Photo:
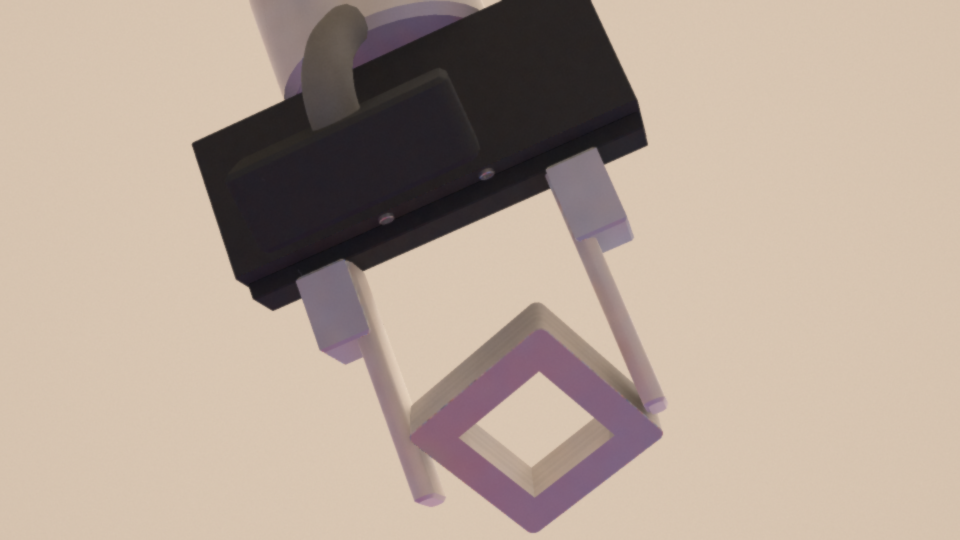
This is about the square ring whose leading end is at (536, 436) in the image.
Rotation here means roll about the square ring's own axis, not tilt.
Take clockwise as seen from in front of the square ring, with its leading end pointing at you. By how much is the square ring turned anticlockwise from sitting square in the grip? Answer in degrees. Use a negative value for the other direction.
21

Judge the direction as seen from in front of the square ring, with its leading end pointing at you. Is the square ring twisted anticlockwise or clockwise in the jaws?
anticlockwise

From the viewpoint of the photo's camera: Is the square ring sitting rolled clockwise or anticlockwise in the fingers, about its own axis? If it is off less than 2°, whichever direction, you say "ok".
anticlockwise

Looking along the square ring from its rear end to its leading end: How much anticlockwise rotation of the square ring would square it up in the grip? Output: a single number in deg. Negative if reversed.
21
